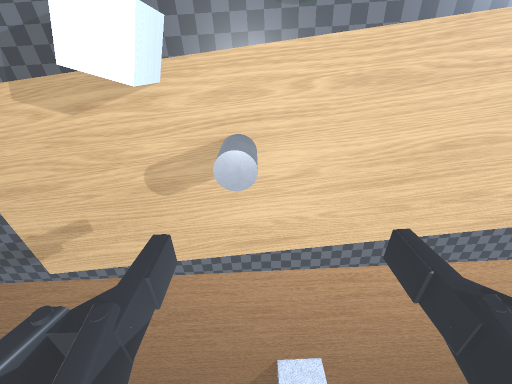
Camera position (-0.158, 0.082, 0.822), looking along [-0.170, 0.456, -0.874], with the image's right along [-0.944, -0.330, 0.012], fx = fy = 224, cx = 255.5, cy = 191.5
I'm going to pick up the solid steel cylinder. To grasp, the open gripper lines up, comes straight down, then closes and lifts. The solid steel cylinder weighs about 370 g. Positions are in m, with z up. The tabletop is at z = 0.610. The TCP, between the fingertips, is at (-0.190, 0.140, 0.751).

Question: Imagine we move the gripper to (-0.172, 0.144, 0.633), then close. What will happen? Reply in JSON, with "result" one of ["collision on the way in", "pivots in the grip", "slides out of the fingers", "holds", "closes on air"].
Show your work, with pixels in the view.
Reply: Open fingertips: (194, 151) and (296, 148)
Their height above the table: 0.023 m
Way in: clear.
The fingers overlap it by 0.025 m from their tips.
Width at the pads: 0.035 m
Once gripped, the pads press on it about 10° from head-on.
Weight: about 370 g
Center of mass: (237, 160), 0.010 m horizontally from the middle of where it's gripped
The pads can hold that.
Answer: {"result": "holds"}

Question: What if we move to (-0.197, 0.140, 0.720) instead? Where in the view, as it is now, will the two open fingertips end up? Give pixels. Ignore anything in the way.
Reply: (204, 211) and (368, 207)

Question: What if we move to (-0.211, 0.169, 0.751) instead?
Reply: (207, 301) and (387, 297)

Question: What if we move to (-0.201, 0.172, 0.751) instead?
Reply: (185, 299) and (366, 295)

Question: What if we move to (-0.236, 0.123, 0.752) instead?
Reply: (291, 247) and (504, 242)

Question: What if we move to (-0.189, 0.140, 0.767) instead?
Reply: (157, 279) and (407, 274)

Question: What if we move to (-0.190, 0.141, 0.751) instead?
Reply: (173, 250) and (385, 246)

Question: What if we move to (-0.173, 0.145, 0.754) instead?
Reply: (127, 252) and (348, 247)
